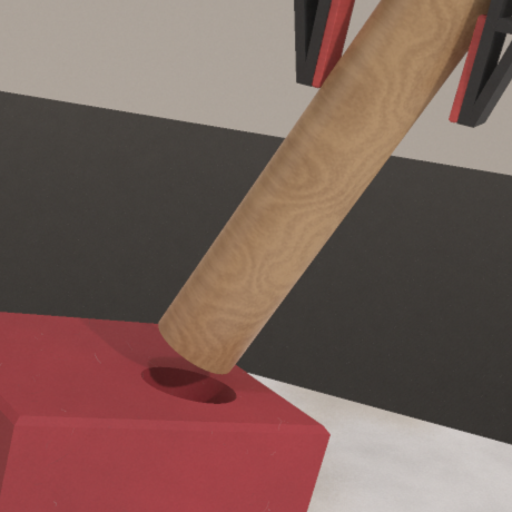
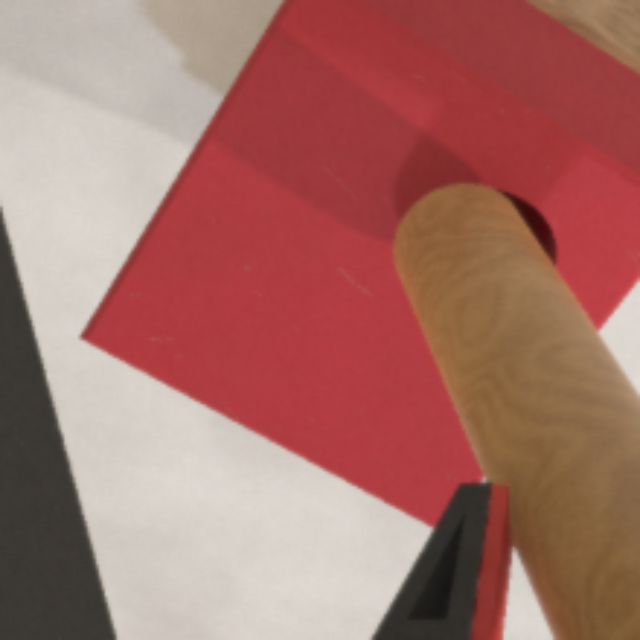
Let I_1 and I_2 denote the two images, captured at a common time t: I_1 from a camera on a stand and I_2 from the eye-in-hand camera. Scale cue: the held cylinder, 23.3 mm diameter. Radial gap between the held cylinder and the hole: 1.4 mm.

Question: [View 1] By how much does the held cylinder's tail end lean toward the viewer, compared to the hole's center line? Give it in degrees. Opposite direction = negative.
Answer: +7
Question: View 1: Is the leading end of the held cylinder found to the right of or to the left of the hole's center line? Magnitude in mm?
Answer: 1.0 mm left
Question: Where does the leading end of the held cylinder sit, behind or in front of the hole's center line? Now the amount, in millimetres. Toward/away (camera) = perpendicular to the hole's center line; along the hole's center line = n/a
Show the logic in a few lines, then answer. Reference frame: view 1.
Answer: View 1: tip at (195, 345), hole at (188, 384)
View 2: tip at (459, 244), hole at (486, 252)
Let g be the gap along the axis, d the offset away from view 1's camera, and s the offset to the right in view 1
s ≈ -1.0 mm
In view 1 it looks 10.6 mm out along the axis: 0.96 g + 0.29 d = 10.6
In view 2 it looks -0.2 mm out along the axis: 0.48 g - 0.71 d - 0.52 s = -0.2
Solving: g = 8.9 mm, d = 7.0 mm
Answer: 7.0 mm behind
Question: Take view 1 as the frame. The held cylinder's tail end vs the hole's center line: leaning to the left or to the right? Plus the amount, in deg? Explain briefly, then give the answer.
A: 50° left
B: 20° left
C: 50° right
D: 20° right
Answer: Tip at (195, 345)
50 mm back along its center line: (304, 192)
If it were straight, that would be at (242, 161)
The difference has a component of 67.8 px to the right
At about 3.99 px/mm, that's 67.8 / 3.99 = 17.0 mm
Its tail end leans asin(17.0 / 50) = 20° that way, so its tip points to the left
Answer: D
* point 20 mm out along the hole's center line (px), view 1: (207, 313)
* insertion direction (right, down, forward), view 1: [-0.21, 0.92, 0.35]
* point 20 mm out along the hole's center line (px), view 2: (472, 307)
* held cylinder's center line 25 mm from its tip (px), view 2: (495, 311)
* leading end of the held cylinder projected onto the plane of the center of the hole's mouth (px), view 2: (466, 221)
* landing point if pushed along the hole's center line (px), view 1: (187, 376)
